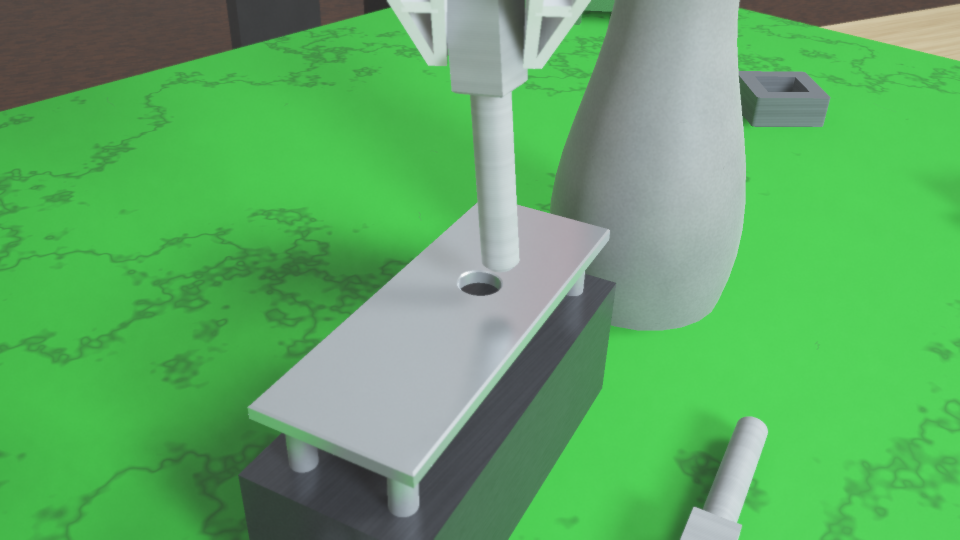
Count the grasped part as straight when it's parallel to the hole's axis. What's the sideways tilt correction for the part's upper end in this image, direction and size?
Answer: Right, 5°
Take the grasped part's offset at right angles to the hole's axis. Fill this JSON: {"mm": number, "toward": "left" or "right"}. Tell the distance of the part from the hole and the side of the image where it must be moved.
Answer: {"mm": 3.9, "toward": "left"}
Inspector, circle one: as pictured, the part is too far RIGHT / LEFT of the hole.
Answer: Right
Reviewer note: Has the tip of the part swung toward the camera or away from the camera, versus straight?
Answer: The tip has swung 4° toward the camera.
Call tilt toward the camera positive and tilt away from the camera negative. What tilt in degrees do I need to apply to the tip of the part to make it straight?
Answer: -4°
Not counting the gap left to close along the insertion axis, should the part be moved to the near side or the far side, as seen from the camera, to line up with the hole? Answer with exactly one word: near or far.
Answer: far
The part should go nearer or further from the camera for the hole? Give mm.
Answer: Further, 4.4 mm.
